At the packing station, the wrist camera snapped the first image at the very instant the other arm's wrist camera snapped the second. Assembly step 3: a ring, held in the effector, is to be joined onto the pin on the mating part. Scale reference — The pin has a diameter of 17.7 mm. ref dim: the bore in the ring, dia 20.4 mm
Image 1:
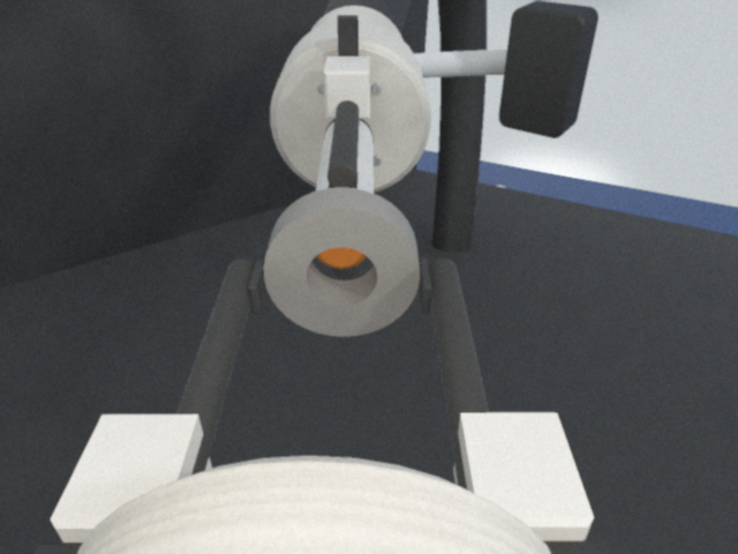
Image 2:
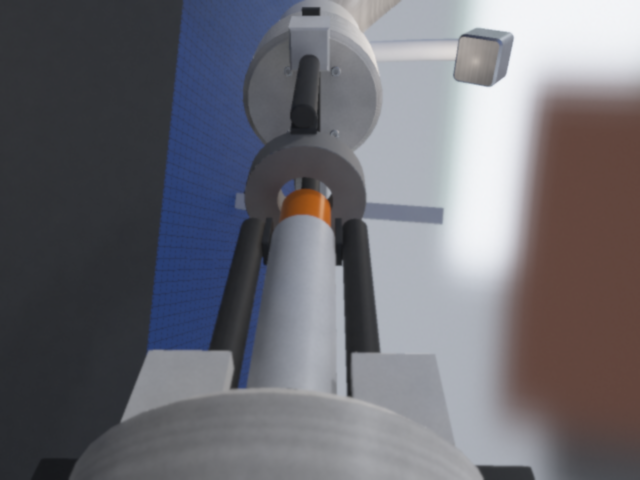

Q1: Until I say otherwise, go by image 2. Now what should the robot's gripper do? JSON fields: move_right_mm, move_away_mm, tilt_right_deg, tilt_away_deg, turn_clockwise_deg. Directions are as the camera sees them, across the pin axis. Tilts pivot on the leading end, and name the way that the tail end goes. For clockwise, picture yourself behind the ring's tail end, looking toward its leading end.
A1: {"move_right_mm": 0.5, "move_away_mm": 0.9, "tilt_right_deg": 0, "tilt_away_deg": 0, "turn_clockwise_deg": 0}
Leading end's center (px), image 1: (343, 253)
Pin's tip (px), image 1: (340, 248)
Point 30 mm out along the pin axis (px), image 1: (336, 308)
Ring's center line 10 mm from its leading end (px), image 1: (342, 272)
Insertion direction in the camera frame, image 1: [0.00, -0.57, 0.82]
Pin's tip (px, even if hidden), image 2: (306, 207)
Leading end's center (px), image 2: (305, 201)
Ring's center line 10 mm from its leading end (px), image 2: (306, 188)
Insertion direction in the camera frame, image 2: [-0.02, 0.58, -0.81]
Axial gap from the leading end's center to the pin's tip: 2 mm
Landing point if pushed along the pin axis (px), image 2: (305, 205)
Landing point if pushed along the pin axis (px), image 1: (343, 249)

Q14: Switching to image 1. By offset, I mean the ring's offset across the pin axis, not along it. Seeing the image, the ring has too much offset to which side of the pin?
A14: The right

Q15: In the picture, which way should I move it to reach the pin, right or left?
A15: left
